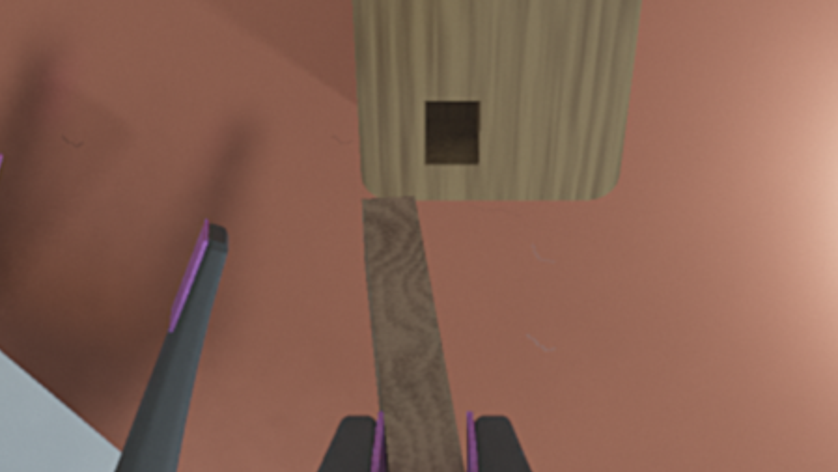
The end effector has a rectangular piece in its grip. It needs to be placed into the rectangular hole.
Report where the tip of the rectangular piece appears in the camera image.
[389, 230]
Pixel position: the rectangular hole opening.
[452, 133]
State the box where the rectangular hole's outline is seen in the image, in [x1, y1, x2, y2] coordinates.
[424, 100, 481, 165]
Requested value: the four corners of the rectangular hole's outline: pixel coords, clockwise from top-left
[424, 100], [481, 100], [479, 165], [424, 165]
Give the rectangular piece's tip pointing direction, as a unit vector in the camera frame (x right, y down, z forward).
[-0.11, -0.53, 0.84]
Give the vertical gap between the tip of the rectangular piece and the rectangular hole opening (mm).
36.2
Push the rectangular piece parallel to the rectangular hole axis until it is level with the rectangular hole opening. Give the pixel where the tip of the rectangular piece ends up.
[394, 127]
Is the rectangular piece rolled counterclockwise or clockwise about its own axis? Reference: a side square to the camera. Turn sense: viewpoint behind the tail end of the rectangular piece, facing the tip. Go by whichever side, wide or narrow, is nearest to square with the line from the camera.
Clockwise
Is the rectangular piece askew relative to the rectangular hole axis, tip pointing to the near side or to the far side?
Far side
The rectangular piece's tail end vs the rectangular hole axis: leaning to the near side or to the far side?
Near side
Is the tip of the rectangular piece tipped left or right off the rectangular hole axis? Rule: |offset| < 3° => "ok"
Left
